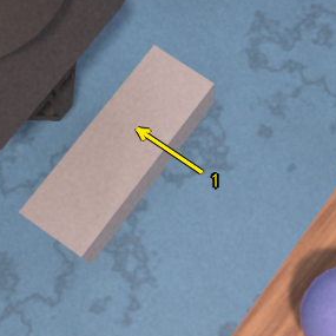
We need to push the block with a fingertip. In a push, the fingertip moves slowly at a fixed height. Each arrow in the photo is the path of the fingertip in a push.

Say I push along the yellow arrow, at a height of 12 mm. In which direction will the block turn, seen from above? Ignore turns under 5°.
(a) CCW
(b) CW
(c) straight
a
